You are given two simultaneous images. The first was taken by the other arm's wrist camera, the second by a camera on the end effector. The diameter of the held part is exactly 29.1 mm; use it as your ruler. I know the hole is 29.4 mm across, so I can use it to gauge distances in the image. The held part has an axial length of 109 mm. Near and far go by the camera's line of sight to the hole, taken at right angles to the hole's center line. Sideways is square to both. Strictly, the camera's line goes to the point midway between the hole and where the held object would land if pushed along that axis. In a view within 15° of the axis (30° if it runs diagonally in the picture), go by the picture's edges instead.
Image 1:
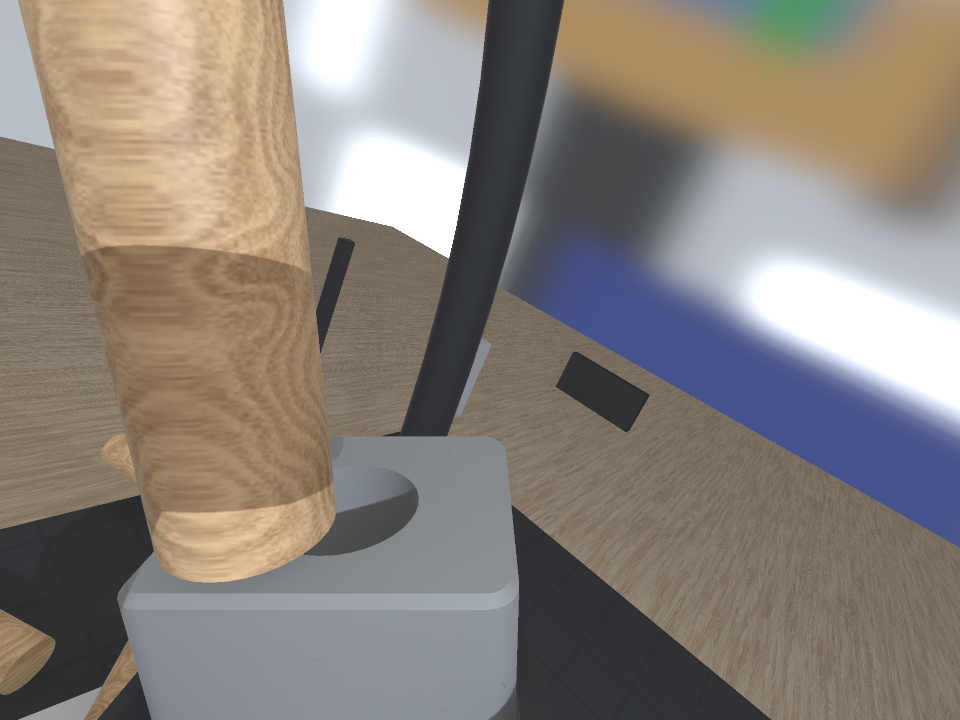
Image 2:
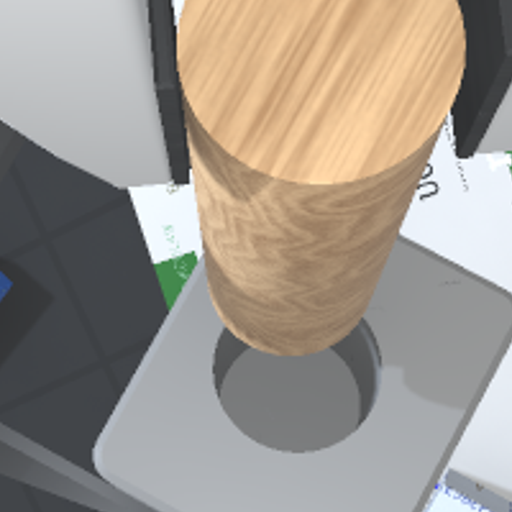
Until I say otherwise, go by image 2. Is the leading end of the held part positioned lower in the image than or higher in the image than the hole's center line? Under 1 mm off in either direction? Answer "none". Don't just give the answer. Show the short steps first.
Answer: Leading end at (290, 273), hole at (297, 368)
Gap along the axis ≈ 2.4 mm
Pushed straight in, it lands at (290, 276)
Its miss has a component of 92.0 px up in the image
Scale that way ≈ 5.64 px/mm
Offset = 92.0 / 5.64 = 16.3 mm
Answer: Higher
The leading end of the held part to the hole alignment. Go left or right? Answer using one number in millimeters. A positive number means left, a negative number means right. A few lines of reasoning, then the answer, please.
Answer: Leading end at (290, 273), hole at (297, 368)
Gap along the axis ≈ 2.4 mm
Pushed straight in, it lands at (290, 276)
Its miss has a component of 5.8 px left
Scale that way ≈ 5.74 px/mm
Offset = 5.8 / 5.74 = 1.0 mm
Answer: -1.0
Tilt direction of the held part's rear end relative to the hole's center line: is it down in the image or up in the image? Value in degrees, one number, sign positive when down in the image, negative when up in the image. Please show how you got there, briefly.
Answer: Leading end at (290, 273)
50 mm back along its center line: (300, 198)
If it were straight, that would be at (300, 198)
The difference has a component of 0.0 px down in the image
At about 6.91 px/mm, that's 0.0 / 6.91 = 0.0 mm
Its rear end leans asin(0.0 / 50) = 0° that way
Answer: 0
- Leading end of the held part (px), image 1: (251, 522)
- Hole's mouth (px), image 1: (343, 504)
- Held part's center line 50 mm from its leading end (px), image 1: (201, 230)
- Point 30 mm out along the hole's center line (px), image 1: (328, 358)
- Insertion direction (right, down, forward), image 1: [0.00, 0.95, 0.32]
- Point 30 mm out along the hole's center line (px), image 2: (303, 339)
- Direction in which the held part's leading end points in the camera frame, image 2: [0.05, 0.17, 0.98]
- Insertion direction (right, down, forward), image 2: [0.05, 0.17, 0.98]
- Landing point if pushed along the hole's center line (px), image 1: (253, 533)
